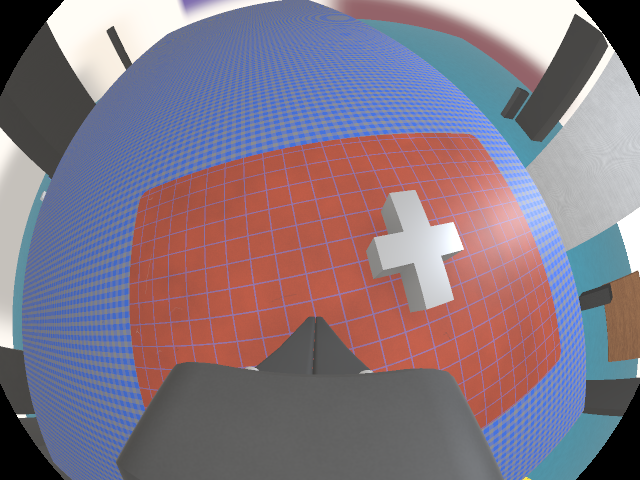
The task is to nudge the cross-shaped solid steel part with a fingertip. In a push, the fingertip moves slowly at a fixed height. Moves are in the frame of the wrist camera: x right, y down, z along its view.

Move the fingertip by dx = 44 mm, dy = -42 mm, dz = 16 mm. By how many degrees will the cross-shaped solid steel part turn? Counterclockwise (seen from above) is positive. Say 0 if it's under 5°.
-15

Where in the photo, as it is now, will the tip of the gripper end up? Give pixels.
(386, 243)
